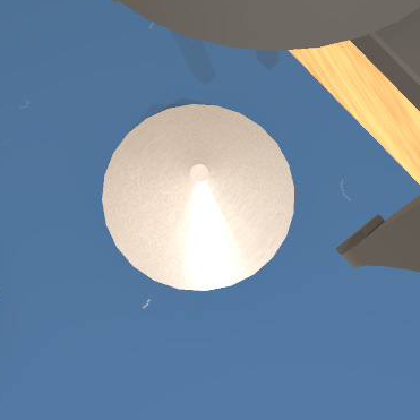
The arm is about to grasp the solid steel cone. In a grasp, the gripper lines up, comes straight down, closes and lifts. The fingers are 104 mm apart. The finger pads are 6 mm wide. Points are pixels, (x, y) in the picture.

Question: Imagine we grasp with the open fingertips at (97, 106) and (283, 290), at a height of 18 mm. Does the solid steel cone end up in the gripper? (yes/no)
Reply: no
